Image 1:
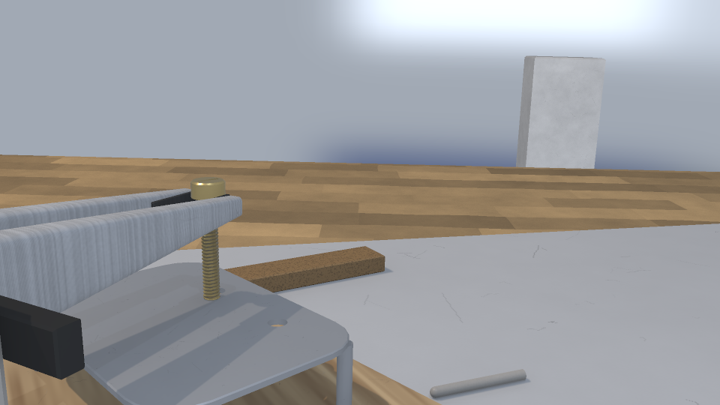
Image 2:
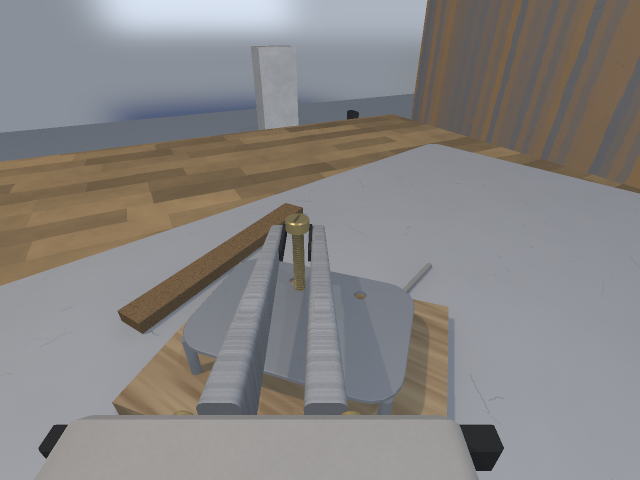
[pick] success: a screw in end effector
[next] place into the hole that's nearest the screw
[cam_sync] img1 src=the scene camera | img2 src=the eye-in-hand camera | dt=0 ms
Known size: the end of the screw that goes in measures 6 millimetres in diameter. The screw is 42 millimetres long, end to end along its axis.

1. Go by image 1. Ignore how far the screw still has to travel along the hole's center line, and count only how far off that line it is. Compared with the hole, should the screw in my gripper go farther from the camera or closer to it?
It should go farther from the camera.
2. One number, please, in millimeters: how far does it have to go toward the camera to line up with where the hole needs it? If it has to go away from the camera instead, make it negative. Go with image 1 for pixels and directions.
-6.6 mm
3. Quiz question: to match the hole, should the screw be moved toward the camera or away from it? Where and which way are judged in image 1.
Away from it
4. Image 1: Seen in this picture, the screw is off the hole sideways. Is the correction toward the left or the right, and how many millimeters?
Toward the right, 1.7 mm
